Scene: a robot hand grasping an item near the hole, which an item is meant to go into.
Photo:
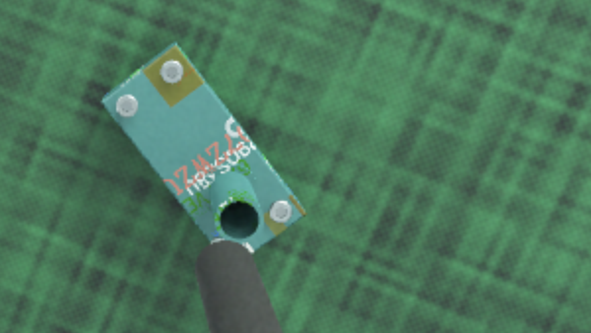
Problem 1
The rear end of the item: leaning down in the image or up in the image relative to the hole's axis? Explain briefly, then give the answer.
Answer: Leading end at x=215, y=239
30 mm back along its center line: x=239, y=314
If it were straight, that would be at x=225, y=290
The difference has a component of 23.9 px down in the image
At about 6.7 px/mm, that's 23.9 / 6.7 = 3.6 mm
Its rear end leans asin(3.6 / 30) = 7° that way, so its leading end points up in the image
So: down
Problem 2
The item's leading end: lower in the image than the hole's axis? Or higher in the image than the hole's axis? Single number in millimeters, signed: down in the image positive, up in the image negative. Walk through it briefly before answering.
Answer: Leading end at x=215, y=239, hole at x=239, y=220
Gap along the axis ≈ 89.2 mm
Pushed straight in, it lands at x=199, y=153
Its miss has a component of 65.4 px up in the image
Scale that way ≈ 3.83 px/mm
Offset = 65.4 / 3.83 = 17.1 mm
So: -17.1
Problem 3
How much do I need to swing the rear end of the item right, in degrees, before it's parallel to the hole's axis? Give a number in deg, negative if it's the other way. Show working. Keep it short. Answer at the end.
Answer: Leading end at x=215, y=239
30 mm back along its center line: x=239, y=314
If it were straight, that would be at x=225, y=290
The difference has a component of 15.0 px right
At about 7.04 px/mm, that's 15.0 / 7.04 = 2.1 mm
Its rear end leans asin(2.1 / 30) = 4° that way, so its leading end points left
So: -4
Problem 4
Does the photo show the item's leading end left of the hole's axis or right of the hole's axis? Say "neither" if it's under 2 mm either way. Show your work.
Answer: Leading end at x=215, y=239, hole at x=239, y=220
Gap along the axis ≈ 89.2 mm
Pushed straight in, it lands at x=199, y=153
Its miss has a component of 41.6 px left
Scale that way ≈ 3.95 px/mm
Offset = 41.6 / 3.95 = 10.5 mm
So: left
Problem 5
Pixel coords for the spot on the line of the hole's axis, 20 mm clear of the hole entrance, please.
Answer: x=245, y=239
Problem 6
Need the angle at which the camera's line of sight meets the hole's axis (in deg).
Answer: 14 deg
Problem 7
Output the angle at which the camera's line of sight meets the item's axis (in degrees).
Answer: 22 deg
